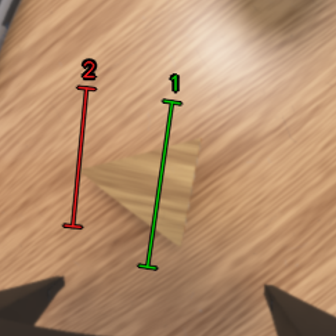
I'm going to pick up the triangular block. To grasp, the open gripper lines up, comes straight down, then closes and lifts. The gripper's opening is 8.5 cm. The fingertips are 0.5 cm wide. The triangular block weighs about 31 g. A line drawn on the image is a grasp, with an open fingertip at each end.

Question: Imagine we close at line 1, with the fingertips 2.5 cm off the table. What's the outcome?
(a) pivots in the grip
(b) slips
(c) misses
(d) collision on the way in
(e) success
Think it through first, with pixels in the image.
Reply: Open fingertips: (147, 266) and (172, 102)
Way in: clear.
The fingers overlap it by 1.1 cm from their tips.
Width at the pads: 3.9 cm
Once gripped, the pads press on it about 25° from head-on.
Weight: about 31 g
Center of mass: (156, 181), 0.2 cm horizontally from the middle of where it's gripped
The pads can hold that.
Answer: e
